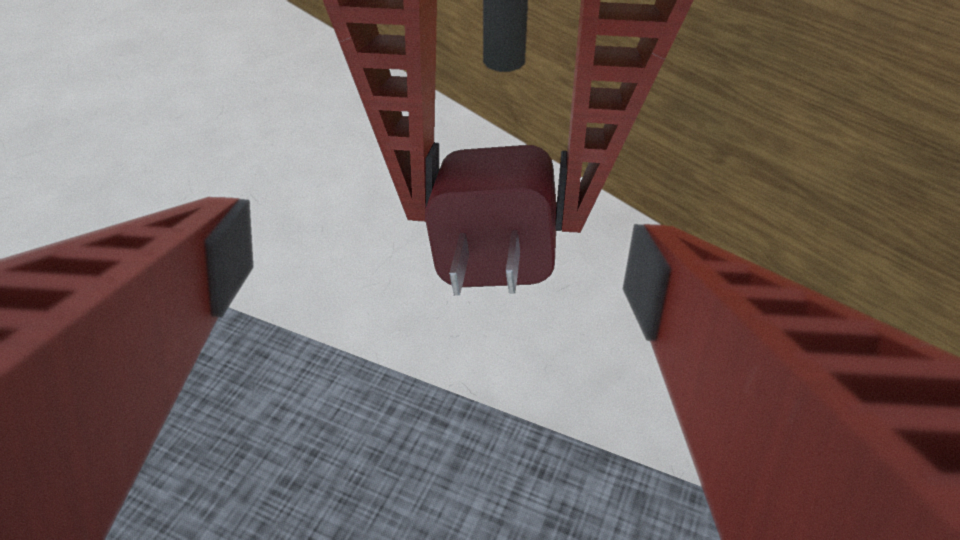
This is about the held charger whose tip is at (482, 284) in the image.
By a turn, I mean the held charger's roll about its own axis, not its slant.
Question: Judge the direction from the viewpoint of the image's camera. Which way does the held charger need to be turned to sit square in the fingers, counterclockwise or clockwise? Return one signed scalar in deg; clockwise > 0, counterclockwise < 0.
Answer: 8
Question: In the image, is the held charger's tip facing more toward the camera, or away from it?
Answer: toward
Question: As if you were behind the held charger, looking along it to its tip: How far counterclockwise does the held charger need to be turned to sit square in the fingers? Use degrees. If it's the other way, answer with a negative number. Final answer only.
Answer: 8
